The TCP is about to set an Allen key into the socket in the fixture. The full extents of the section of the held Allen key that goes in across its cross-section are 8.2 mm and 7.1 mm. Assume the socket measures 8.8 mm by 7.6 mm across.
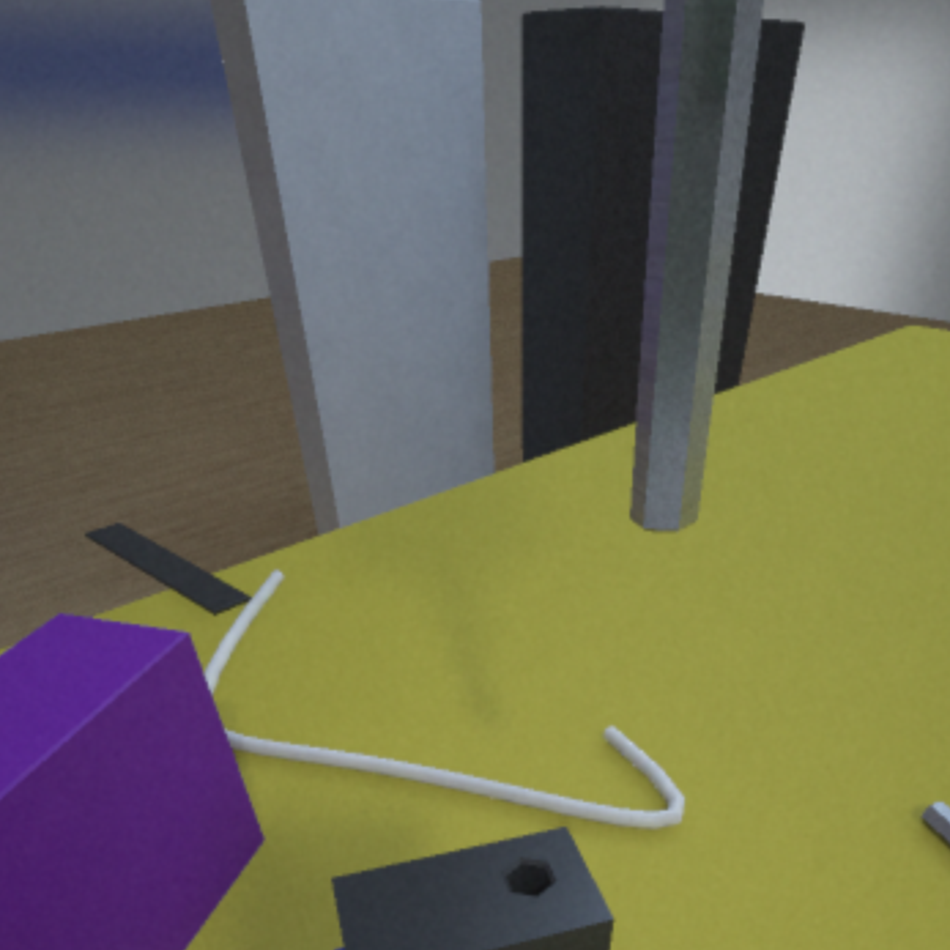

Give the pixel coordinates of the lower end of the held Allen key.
(663, 523)
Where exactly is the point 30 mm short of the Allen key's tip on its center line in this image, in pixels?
(695, 184)
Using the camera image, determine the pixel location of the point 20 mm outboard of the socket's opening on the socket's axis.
(529, 795)
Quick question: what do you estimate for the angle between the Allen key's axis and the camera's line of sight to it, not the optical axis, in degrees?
72 deg
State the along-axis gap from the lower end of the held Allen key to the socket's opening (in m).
0.0636 m
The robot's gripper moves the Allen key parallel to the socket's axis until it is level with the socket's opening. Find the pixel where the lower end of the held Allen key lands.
(615, 877)
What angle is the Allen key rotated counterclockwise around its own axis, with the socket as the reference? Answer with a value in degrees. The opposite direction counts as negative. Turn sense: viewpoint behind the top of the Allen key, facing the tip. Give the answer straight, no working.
0
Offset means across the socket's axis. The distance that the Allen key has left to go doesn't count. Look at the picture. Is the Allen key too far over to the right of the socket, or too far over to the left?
right
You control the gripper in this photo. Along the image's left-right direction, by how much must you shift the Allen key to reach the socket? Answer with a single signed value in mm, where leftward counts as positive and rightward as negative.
+15.9 mm
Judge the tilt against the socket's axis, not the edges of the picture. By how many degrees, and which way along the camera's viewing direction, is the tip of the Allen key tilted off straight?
3° toward the camera
